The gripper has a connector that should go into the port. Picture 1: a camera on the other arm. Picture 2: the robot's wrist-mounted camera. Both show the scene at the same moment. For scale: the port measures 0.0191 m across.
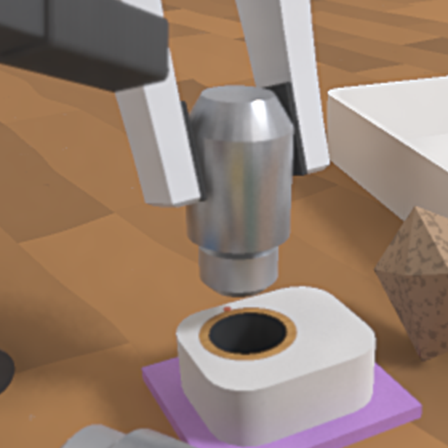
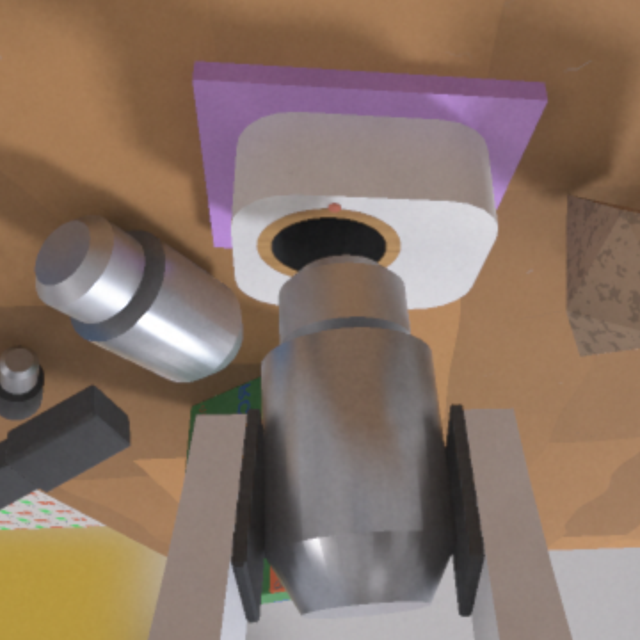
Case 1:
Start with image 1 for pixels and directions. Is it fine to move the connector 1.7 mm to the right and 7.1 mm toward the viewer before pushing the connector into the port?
No. Tilt the connector's back end 3° to the left, pivoting on its leading end. Then make that move, and slide it straight in.
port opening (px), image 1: (248, 332)
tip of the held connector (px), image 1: (238, 284)
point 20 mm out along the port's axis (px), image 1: (244, 258)
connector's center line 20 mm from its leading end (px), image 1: (238, 207)
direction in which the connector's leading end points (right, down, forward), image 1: [-0.04, 0.89, 0.46]
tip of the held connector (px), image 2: (340, 277)
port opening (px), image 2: (329, 248)
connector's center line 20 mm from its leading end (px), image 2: (350, 404)
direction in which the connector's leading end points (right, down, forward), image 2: [-0.08, -0.87, 0.48]
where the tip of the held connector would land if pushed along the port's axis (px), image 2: (340, 225)
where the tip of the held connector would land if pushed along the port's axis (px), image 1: (240, 317)
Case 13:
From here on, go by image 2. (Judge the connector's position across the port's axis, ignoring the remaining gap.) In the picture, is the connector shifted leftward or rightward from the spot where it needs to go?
It's shifted rightward.
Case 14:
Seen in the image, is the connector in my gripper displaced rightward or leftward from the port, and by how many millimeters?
Rightward, 1.8 mm
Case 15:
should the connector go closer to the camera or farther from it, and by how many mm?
farther from the camera, 7.1 mm
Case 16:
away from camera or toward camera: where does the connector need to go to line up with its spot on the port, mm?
away from camera, 7.1 mm
